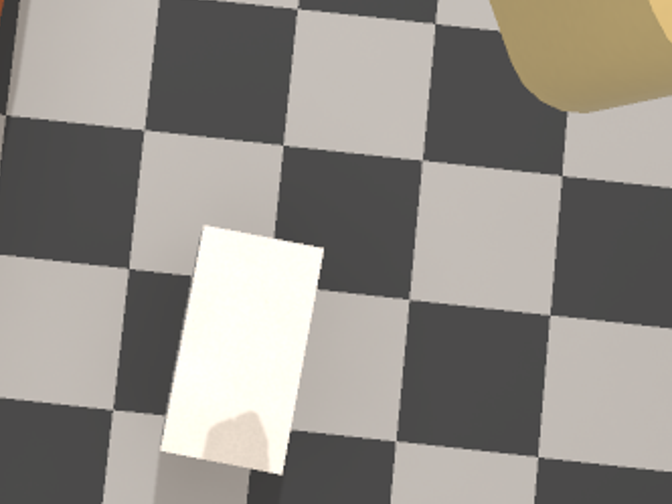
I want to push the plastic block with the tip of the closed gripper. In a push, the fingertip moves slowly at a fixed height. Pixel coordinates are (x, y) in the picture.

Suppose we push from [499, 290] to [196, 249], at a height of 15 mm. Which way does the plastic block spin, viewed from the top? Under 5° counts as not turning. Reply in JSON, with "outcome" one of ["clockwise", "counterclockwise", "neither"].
{"outcome": "counterclockwise"}

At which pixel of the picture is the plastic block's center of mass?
[237, 348]

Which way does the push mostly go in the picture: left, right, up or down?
left
